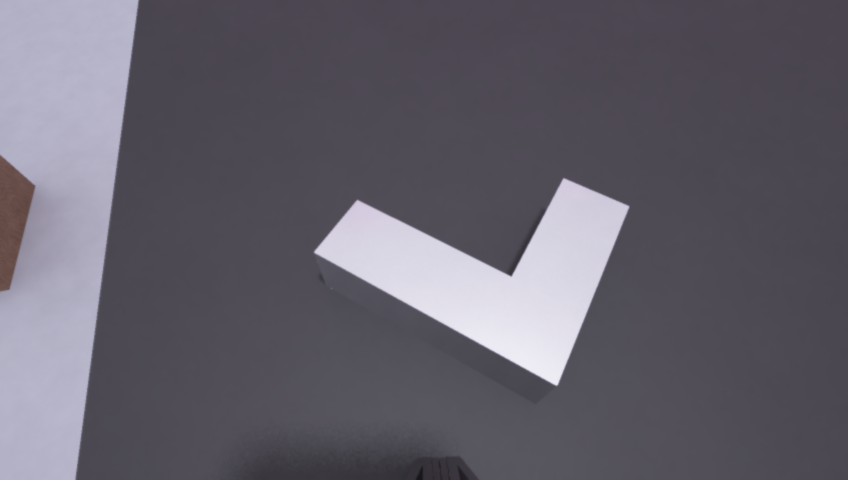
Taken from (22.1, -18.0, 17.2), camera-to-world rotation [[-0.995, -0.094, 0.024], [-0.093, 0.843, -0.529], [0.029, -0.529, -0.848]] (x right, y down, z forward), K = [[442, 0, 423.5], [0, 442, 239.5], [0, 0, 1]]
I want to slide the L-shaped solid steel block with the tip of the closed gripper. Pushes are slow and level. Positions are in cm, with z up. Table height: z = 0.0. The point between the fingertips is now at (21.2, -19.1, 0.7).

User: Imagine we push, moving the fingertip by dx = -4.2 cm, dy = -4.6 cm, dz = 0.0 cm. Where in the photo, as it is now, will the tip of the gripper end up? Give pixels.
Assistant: (558, 355)

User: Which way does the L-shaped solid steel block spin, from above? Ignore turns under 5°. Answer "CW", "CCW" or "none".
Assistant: CCW
